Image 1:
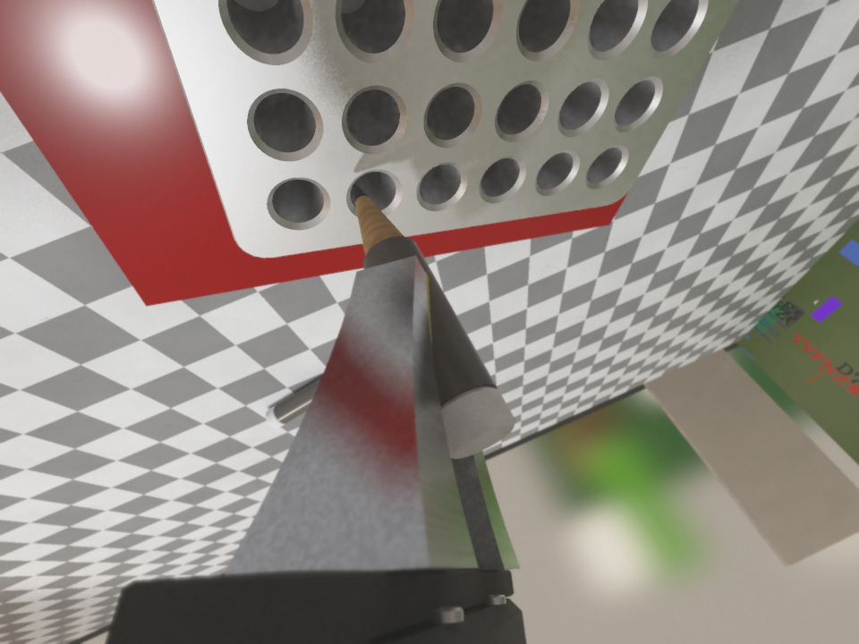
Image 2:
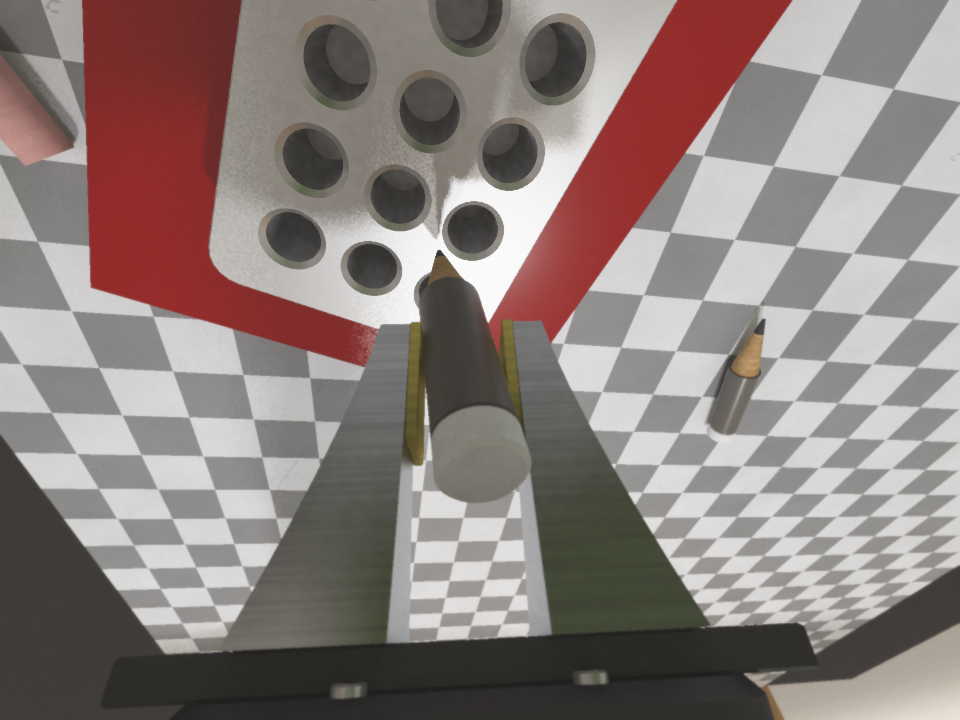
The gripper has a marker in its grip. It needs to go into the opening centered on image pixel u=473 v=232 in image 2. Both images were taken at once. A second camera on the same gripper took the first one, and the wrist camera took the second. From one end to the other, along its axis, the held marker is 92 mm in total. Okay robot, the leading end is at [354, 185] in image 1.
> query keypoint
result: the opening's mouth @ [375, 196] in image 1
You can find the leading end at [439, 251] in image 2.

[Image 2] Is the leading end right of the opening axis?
no
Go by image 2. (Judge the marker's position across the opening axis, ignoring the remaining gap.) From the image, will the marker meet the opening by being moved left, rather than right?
No
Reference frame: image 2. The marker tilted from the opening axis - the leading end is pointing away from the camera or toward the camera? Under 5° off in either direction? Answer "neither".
neither
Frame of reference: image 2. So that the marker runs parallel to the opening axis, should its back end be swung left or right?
left
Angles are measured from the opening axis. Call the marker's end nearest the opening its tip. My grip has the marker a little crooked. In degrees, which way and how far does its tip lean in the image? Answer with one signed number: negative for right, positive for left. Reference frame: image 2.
3°
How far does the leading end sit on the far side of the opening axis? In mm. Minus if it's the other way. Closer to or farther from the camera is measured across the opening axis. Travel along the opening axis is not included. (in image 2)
2.7
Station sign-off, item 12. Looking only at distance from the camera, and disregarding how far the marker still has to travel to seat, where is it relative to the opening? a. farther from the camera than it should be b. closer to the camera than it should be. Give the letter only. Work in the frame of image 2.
a
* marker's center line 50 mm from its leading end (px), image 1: [410, 296]
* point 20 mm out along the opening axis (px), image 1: [391, 230]
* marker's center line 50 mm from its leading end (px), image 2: [455, 335]
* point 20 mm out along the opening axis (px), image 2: [478, 258]
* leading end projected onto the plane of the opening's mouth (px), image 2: [438, 244]
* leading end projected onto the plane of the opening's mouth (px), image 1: [350, 176]
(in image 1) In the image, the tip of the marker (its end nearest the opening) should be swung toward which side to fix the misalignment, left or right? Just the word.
right
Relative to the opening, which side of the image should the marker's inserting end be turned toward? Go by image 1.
Right
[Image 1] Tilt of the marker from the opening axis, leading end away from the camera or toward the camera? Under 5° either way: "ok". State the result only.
ok
